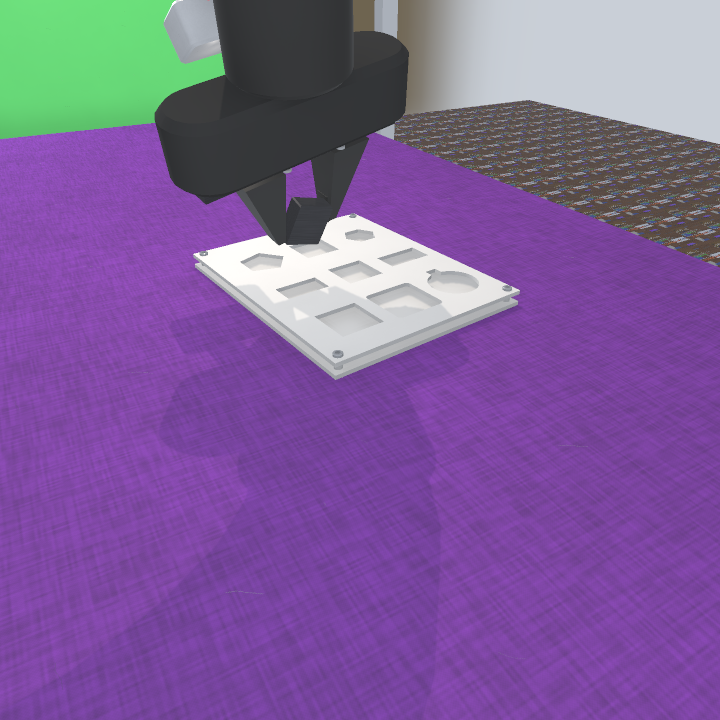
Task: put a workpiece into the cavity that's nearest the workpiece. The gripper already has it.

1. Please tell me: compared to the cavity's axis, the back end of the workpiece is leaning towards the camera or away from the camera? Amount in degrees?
10 degrees towards
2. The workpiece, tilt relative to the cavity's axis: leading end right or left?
Left
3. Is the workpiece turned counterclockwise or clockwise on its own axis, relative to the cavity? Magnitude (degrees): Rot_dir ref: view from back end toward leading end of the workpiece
0 degrees
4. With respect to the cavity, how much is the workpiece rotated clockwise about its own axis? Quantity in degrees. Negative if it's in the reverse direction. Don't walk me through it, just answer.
0
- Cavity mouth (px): x=302, y=287
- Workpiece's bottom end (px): x=298, y=240
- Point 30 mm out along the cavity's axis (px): x=299, y=242
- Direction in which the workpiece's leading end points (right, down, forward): [-0.38, 0.70, 0.60]
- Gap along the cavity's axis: 30.9 mm
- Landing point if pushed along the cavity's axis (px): x=300, y=287
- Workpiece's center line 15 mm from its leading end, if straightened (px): x=296, y=215
